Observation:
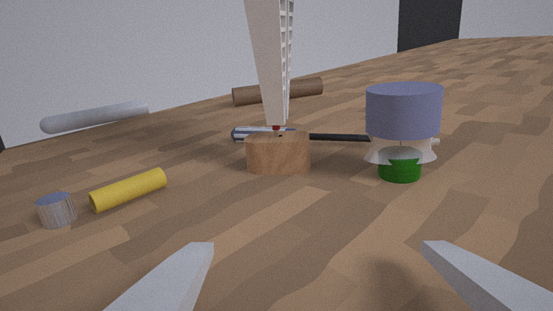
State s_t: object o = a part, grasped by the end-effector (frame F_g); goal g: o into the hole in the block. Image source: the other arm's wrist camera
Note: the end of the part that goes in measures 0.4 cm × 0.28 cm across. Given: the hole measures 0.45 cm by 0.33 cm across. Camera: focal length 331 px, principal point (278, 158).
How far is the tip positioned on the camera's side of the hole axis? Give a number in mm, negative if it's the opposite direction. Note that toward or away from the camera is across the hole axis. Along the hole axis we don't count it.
1
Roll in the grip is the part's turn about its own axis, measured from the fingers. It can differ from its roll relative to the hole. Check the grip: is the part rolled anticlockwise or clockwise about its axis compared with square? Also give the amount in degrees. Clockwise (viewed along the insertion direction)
Can't tell exactly from this view: somewhere between 17° clockwise and 59° anticlockwise. I'd look again from closer, or from another side.
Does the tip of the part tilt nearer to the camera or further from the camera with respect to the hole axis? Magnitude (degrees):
Hard to tell from this view: probably between 29° nearer and 11° further. I'd look again from closer, or from another side.
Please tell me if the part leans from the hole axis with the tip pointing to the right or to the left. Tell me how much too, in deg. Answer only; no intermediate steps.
Left, 2°
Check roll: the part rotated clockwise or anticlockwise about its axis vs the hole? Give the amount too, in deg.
Can't tell exactly from this view: probably between 45° clockwise and 31° anticlockwise. I'd look again from closer, or from another side.
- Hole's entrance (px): (279, 135)
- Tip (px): (276, 136)
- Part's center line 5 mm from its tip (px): (276, 128)
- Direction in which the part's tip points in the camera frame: [0.05, 0.92, 0.38]
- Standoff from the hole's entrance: 0 mm
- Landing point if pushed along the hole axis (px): (276, 136)
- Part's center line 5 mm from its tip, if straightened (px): (275, 128)
